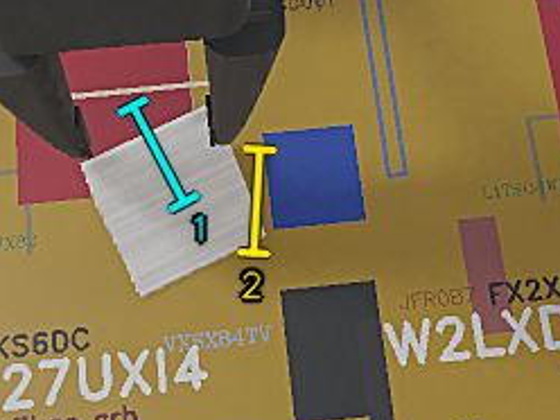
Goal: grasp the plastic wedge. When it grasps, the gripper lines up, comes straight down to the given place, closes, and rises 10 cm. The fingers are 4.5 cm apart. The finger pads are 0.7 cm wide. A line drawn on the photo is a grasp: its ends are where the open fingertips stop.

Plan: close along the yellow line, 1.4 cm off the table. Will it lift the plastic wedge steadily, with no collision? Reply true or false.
false
